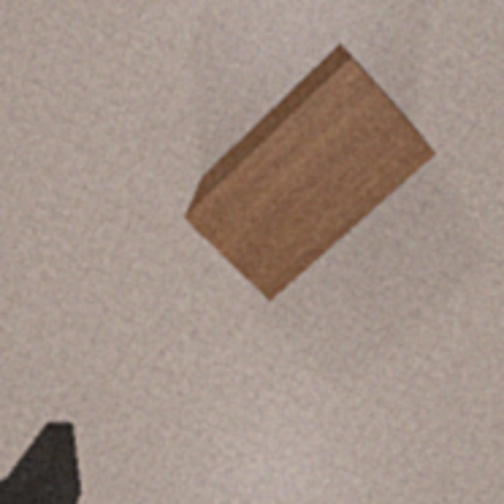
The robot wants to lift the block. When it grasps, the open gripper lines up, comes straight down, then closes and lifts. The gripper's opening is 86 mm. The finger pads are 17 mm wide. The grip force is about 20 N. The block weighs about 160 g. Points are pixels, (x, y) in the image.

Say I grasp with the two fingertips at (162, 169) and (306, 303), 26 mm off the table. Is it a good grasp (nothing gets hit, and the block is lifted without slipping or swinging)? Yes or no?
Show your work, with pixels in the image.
Way in: clear.
The fingers overlap it by 40 mm from their tips.
Width at the pads: 46 mm
Once gripped, the pads press on it head-on.
Weight: about 160 g
Center of mass: (306, 166), 42 mm horizontally from the middle of where it's gripped
The pads can hold that.
Answer: Yes
